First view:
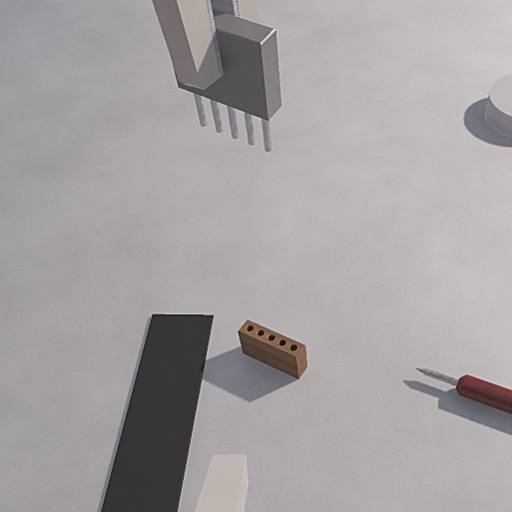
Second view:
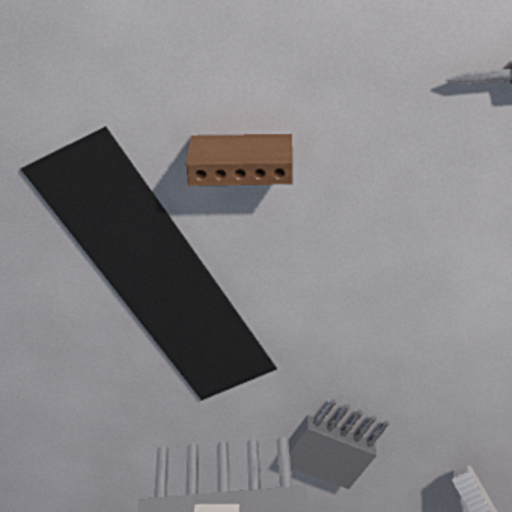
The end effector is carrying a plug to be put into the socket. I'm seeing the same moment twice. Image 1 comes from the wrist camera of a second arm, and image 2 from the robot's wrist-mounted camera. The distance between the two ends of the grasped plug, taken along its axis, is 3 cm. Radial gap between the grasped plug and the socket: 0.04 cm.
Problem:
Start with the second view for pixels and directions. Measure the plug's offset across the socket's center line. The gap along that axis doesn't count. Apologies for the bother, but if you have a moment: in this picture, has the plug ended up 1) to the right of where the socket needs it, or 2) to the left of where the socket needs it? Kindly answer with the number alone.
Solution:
1

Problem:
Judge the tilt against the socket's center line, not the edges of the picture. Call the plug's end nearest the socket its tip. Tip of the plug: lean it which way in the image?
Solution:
Right

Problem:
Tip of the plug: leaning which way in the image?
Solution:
Left

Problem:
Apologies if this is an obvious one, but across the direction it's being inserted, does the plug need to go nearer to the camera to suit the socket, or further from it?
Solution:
nearer

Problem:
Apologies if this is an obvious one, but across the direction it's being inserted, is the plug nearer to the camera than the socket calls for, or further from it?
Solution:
further

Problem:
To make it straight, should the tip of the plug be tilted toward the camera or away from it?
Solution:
The tip should be tilted 3° away from the camera.

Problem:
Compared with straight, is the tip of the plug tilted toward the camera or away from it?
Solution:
The tip is tilted 3° toward the camera.
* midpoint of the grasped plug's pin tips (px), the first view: [235, 136]
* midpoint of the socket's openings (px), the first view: [271, 337]
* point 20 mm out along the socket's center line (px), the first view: [265, 304]
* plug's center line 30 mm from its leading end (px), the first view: [216, 20]
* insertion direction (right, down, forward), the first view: [0.05, 0.55, 0.84]
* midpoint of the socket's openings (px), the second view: [240, 174]
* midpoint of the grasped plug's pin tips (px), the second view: [223, 445]
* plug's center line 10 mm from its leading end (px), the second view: [223, 495]
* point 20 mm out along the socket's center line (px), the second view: [236, 216]
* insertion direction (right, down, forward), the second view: [-0.04, -0.48, 0.88]
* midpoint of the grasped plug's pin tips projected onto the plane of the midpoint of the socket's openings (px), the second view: [242, 178]
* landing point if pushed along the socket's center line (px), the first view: [270, 340]
